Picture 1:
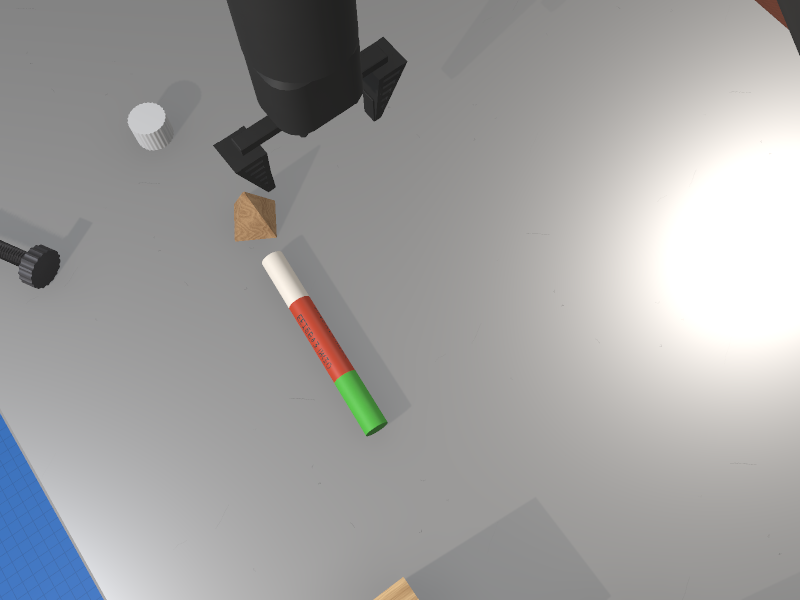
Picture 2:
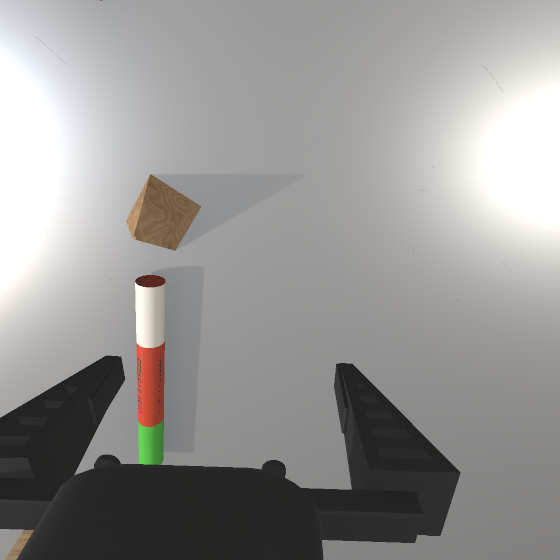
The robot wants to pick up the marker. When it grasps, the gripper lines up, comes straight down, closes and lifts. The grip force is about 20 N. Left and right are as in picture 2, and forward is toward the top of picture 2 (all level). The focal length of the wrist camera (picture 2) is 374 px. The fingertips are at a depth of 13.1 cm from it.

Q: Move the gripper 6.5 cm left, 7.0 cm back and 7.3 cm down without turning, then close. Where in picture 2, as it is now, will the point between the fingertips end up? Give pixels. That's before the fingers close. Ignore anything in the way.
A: (146, 387)

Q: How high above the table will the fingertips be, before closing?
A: 1.5 cm

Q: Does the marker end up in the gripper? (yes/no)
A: no
